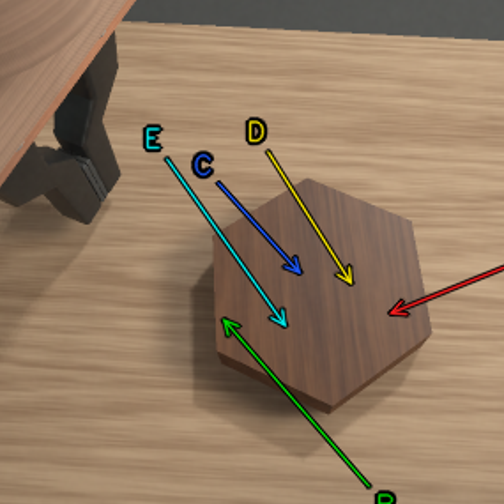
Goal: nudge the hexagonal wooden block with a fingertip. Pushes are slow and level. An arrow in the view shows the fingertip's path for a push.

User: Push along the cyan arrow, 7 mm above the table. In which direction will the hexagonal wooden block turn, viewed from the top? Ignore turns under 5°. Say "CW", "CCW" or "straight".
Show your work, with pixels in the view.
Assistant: The push goes from (166, 159) to (284, 325).
In the view, it goes mostly down.
The center of mass is at (317, 291).
The push's line passes left of the center of mass.
Pushing down, left of the center of mass, turns it counterclockwise.
Answer: CCW
